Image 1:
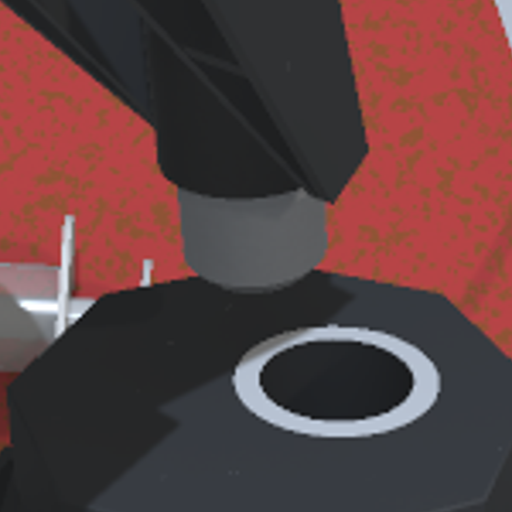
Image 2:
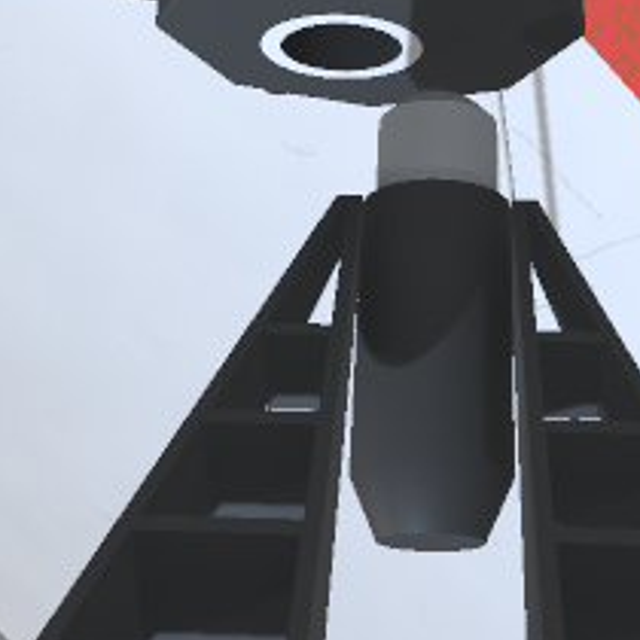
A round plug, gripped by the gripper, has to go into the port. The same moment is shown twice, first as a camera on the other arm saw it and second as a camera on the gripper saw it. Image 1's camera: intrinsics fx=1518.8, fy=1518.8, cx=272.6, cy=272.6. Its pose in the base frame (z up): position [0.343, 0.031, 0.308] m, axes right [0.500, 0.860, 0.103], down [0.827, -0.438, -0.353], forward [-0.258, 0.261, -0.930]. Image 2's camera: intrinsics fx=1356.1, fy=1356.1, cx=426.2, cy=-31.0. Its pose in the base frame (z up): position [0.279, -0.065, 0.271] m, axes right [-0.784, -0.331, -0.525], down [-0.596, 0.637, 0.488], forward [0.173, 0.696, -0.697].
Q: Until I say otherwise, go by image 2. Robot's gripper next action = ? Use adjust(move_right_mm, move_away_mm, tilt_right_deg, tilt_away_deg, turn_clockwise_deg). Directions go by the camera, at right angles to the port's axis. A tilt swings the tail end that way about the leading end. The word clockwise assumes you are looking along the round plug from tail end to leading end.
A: adjust(-13.2, -1.0, 1, 5, 0)
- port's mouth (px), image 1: [336, 378]
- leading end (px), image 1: [256, 265]
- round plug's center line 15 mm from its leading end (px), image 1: [248, 145]
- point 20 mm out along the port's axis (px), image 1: [340, 210]
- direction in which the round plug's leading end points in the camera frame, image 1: [0.05, 0.84, 0.54]
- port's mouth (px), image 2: [341, 47]
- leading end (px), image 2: [438, 110]
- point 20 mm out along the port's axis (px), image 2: [336, 190]
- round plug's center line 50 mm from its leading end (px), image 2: [431, 503]
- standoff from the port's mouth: 8.4 mm
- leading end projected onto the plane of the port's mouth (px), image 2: [438, 52]
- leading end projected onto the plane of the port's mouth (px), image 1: [256, 331]
